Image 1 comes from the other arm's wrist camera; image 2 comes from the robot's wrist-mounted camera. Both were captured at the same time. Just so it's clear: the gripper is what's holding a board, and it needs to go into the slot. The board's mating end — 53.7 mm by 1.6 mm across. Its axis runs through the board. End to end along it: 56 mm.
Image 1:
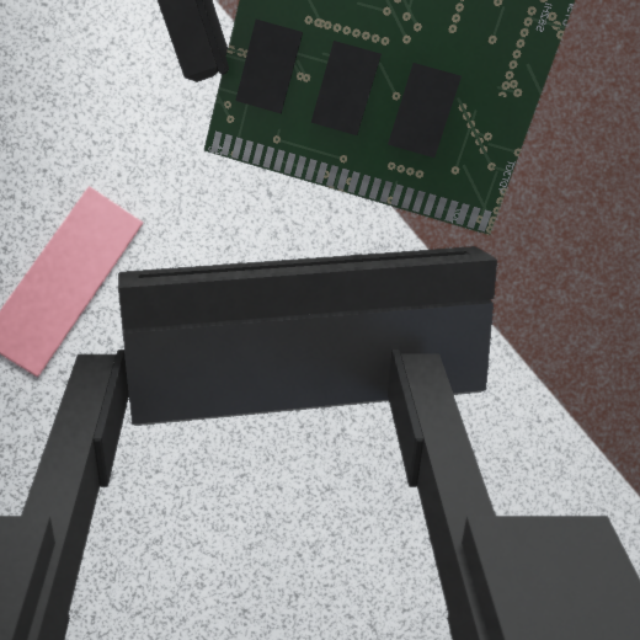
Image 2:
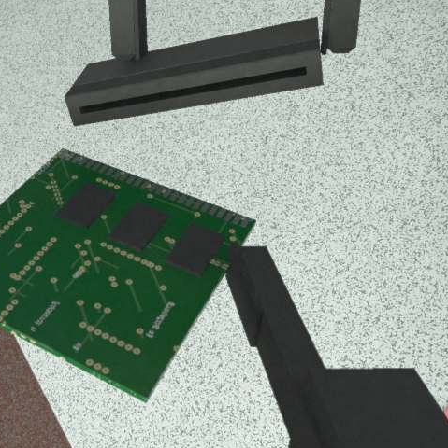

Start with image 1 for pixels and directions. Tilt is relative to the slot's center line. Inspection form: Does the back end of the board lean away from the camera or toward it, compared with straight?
The back end leans 5° away from the camera.
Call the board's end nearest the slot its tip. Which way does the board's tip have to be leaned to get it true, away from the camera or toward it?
Away
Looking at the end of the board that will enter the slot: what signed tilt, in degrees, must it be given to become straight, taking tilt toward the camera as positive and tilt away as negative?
-5°
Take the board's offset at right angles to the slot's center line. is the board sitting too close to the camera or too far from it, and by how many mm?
too far from the camera, 21.4 mm
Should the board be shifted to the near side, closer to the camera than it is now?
Yes
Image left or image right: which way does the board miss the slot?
Image right
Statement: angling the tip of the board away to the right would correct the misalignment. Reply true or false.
true
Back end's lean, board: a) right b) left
a
